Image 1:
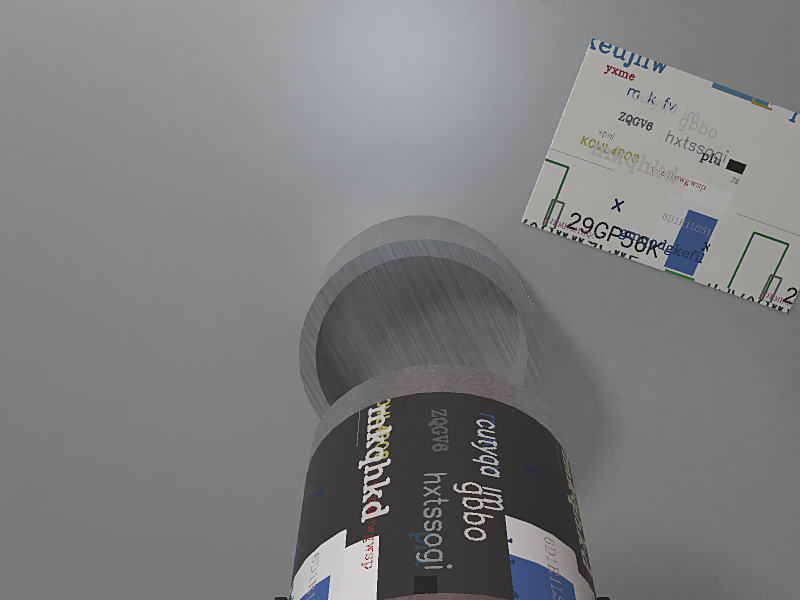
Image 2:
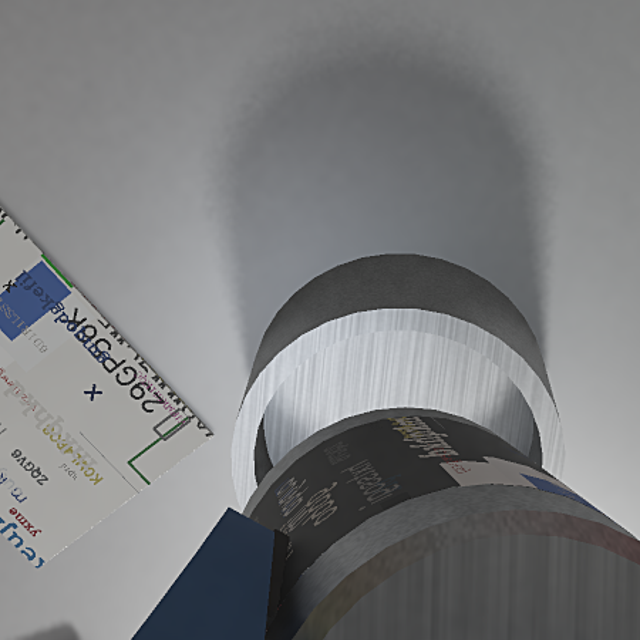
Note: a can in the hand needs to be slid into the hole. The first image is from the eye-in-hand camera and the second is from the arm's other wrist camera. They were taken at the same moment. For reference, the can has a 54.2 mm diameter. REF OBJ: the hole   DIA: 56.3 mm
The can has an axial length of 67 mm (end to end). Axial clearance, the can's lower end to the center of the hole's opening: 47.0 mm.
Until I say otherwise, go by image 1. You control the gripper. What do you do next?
Tilt the can's back end 19° toward the camera, pivoting on its leading end. Shift the can 2.3 mm left and 4.9 mm toward the camera. Then slide it straight in.
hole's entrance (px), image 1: (421, 359)
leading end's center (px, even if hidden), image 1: (437, 456)
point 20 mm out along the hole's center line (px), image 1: (423, 387)
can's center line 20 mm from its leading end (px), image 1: (439, 530)
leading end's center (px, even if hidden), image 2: (398, 577)
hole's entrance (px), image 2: (398, 464)
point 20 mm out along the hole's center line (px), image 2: (397, 518)
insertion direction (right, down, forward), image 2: [0.00, -0.29, 0.96]
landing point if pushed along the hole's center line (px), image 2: (399, 439)
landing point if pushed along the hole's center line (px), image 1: (431, 375)
